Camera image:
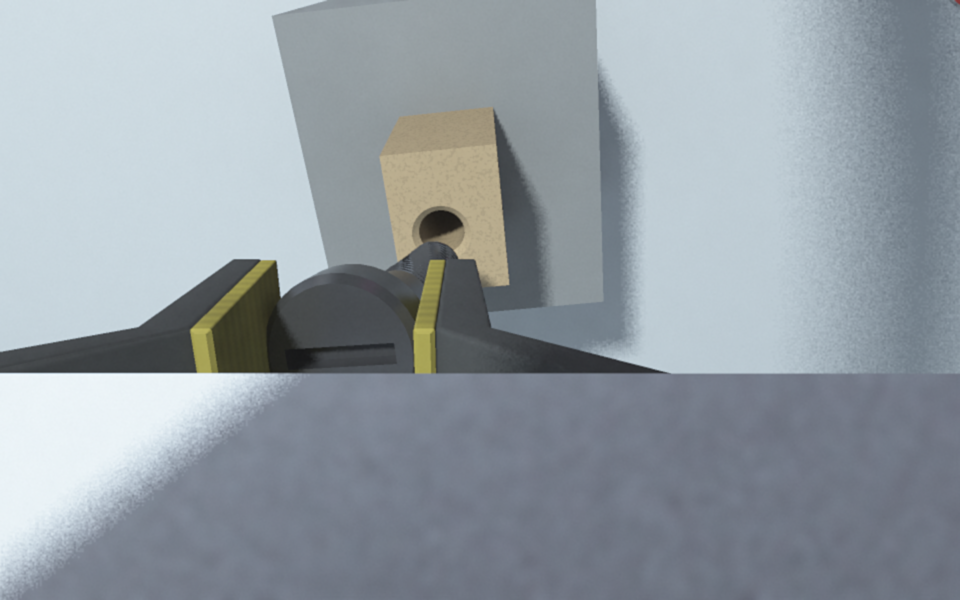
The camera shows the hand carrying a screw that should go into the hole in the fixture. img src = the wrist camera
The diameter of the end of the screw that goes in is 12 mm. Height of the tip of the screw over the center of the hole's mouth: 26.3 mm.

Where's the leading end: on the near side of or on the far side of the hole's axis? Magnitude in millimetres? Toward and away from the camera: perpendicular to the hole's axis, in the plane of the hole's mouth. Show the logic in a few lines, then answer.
Leading end at [435, 266], hole at [441, 234]
Gap along the axis ≈ 26.3 mm
Pushed straight in, it lands at [441, 225]
Its miss has a component of 8.5 px to the near side
Scale that way ≈ 3.53 px/mm
Offset = 8.5 / 3.53 = 2.4 mm
Answer: near side, 2.4 mm
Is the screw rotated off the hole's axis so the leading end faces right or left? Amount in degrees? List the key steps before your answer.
Leading end at [435, 266]
50 mm back along its center line: [373, 324]
If it were straight, that would be at [418, 390]
The difference has a component of 52.1 px left
At about 6.22 px/mm, that's 52.1 / 6.22 = 8.4 mm
Its tail end leans asin(8.4 / 50) = 10° that way, so its leading end points right
Answer: right, 10°
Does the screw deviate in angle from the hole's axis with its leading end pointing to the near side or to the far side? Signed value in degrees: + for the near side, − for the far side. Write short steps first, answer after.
Leading end at [435, 266]
50 mm back along its center line: [373, 324]
If it were straight, that would be at [418, 390]
The difference has a component of 52.9 px to the near side
At about 5.25 px/mm, that's 52.9 / 5.25 = 10.1 mm
Its tail end leans asin(10.1 / 50) = 12° that way, so its leading end points to the far side
Answer: -12
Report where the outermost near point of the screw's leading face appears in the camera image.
[440, 241]
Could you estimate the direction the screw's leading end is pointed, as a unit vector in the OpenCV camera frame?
[0.13, -0.24, 0.96]
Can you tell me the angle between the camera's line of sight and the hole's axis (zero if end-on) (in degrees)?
22°
